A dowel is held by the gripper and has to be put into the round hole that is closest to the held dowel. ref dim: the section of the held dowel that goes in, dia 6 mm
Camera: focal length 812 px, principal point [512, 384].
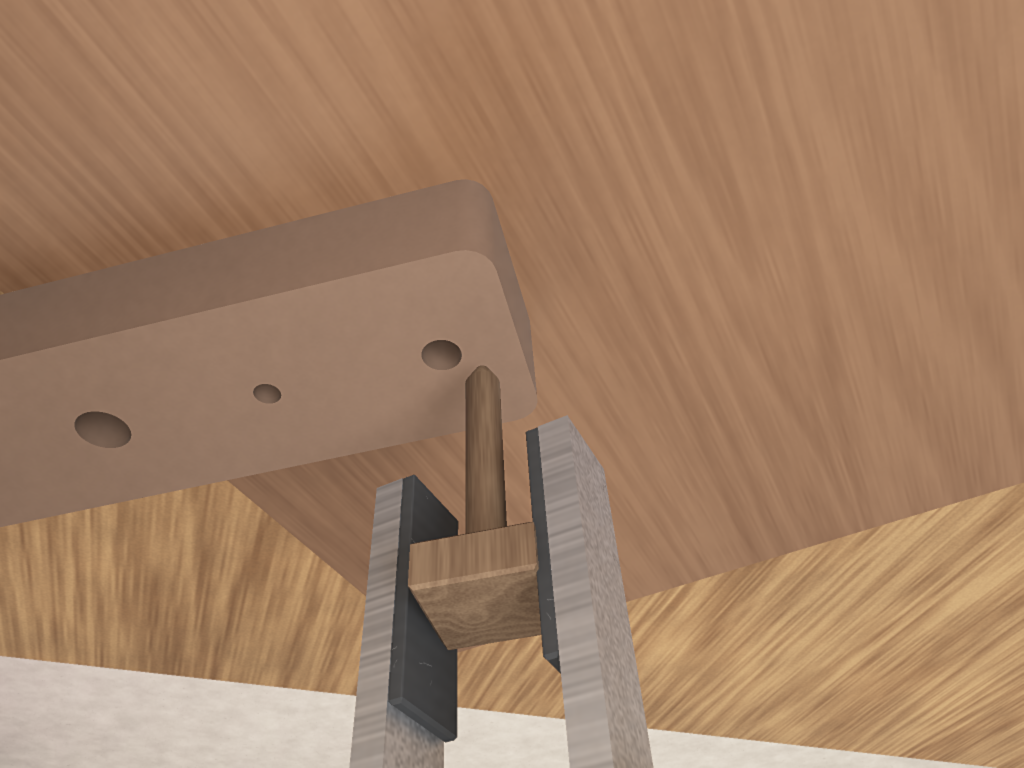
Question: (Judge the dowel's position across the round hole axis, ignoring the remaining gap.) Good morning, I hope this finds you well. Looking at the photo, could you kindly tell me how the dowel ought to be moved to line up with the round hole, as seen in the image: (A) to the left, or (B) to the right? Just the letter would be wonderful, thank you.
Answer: A
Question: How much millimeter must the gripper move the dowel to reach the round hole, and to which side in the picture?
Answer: 7.2 mm to the left
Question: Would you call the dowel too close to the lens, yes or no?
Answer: No
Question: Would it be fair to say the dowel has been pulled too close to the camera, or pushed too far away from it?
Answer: pushed
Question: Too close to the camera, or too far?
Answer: Too far.
